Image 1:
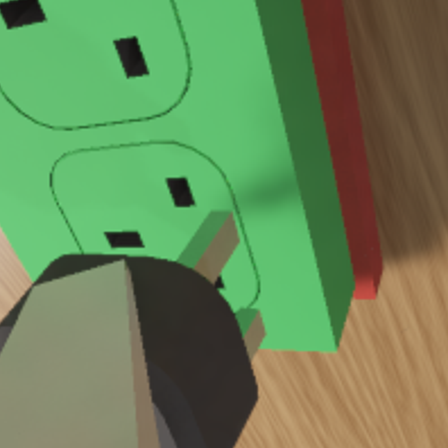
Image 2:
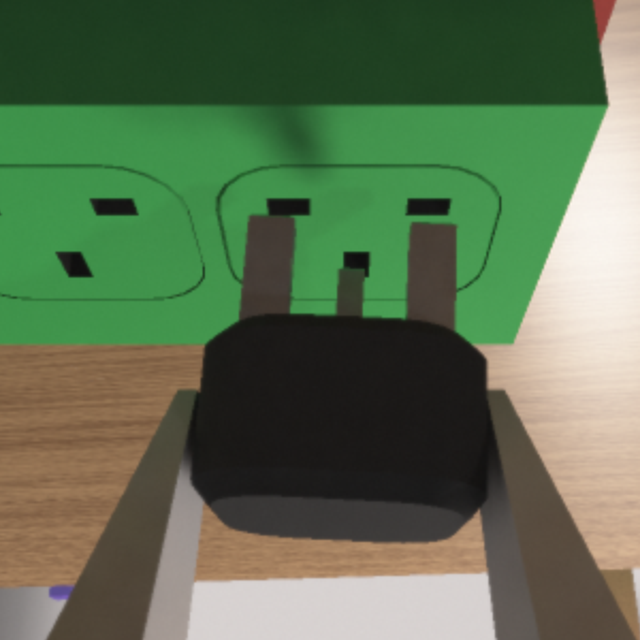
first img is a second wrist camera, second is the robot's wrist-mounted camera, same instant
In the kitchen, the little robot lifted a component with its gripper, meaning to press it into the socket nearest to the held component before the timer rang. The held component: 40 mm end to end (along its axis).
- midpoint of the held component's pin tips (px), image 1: [195, 271]
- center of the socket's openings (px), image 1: [155, 238]
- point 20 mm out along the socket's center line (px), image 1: [119, 305]
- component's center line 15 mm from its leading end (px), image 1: [159, 324]
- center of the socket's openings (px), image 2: [357, 240]
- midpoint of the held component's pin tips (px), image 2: [352, 256]
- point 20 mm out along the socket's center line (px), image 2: [358, 347]
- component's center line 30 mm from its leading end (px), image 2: [341, 452]
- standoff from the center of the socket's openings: 12 mm
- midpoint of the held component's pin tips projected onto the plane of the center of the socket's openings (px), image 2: [351, 191]
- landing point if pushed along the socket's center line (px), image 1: [213, 231]
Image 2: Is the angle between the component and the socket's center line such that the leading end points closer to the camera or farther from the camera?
closer
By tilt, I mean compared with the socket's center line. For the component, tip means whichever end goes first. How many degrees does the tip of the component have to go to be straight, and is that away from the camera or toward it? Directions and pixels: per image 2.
5°, away from the camera
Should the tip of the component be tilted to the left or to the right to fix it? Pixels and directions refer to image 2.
The tip should be tilted to the left.
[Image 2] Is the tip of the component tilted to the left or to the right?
The tip is tilted to the right.
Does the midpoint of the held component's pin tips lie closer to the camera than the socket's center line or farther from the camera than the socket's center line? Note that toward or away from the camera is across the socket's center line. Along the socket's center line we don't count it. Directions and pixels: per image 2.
closer
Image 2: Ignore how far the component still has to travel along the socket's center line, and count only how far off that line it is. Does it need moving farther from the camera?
Yes.
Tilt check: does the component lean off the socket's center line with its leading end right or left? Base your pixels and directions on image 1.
right
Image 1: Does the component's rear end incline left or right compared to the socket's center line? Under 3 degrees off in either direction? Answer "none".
left
